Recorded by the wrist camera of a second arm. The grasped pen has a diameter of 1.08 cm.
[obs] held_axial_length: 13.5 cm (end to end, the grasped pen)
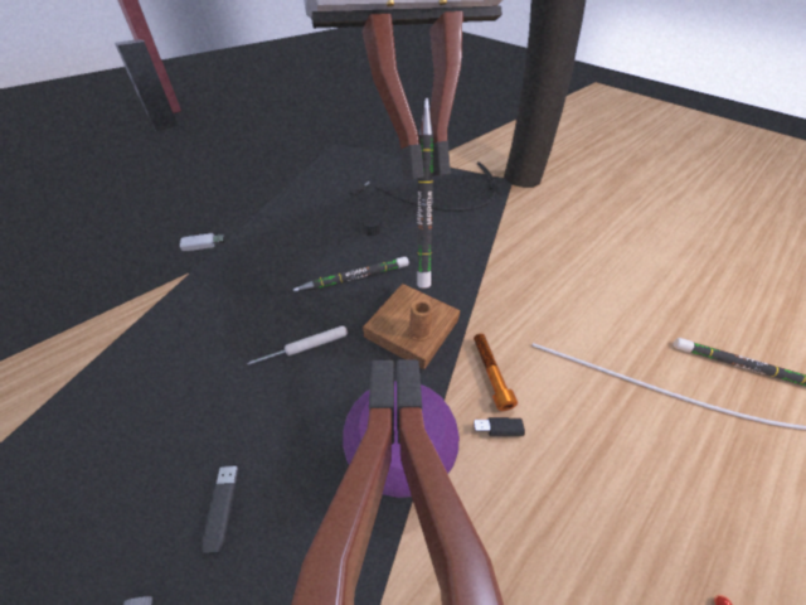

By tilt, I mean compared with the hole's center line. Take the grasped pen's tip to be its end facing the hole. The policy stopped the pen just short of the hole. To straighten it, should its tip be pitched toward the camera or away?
Its tip should be pitched away from the camera.
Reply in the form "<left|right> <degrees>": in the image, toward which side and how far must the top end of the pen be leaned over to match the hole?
right 6
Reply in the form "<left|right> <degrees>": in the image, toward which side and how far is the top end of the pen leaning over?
left 6
